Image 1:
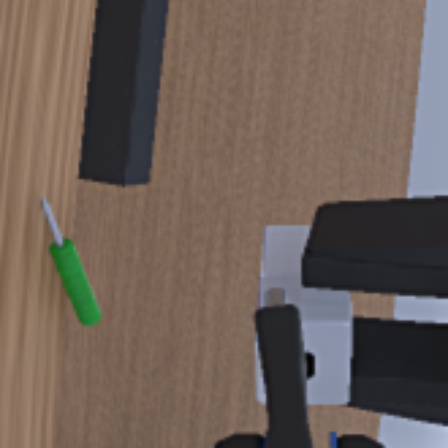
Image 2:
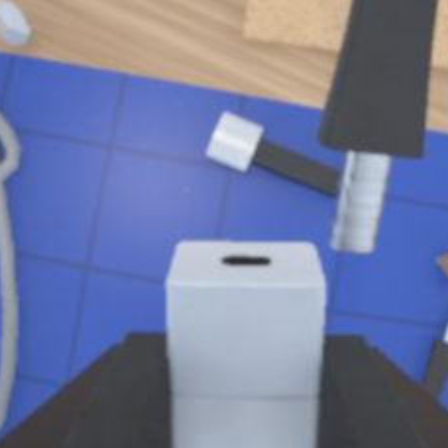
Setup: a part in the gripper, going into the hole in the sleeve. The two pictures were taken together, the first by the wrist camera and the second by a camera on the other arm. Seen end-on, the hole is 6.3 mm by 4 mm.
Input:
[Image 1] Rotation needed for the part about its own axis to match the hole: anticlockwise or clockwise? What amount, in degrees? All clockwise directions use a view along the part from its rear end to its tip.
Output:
Clockwise, 7°

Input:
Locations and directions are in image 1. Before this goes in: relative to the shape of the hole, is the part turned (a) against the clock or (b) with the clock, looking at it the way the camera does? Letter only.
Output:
a
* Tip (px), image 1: (276, 302)
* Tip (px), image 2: (350, 246)
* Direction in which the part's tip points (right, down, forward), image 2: [-0.15, 0.96, 0.25]
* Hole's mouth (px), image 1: (303, 365)
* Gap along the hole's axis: 0.001 m

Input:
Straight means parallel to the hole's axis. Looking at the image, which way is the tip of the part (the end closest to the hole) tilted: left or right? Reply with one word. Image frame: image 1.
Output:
left

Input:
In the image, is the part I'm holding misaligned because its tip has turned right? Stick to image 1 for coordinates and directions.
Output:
No

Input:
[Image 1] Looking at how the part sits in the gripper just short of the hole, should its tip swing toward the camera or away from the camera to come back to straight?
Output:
Its tip should swing 7° toward the camera.

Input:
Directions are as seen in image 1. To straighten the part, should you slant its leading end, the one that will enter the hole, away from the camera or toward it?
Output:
toward

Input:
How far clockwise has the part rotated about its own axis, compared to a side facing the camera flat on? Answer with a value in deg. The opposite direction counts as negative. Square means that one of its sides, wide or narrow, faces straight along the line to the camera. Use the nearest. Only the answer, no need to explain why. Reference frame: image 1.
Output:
-2
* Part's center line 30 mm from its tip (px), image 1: (286, 401)
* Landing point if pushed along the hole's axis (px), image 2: (350, 250)
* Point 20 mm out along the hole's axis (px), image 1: (301, 442)
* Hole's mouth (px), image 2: (246, 260)
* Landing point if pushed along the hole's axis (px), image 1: (276, 301)

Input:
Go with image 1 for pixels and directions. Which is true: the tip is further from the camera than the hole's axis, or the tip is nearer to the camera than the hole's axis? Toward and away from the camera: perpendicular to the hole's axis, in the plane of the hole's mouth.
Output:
Nearer

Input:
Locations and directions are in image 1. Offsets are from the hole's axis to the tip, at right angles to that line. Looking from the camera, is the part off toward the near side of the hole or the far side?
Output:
Near side

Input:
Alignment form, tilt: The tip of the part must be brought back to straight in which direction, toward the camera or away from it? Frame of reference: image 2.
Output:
The tip must be brought back 4° toward the camera.

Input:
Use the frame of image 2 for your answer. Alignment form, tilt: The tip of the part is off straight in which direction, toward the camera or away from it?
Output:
The tip is off straight by 4° away from the camera.
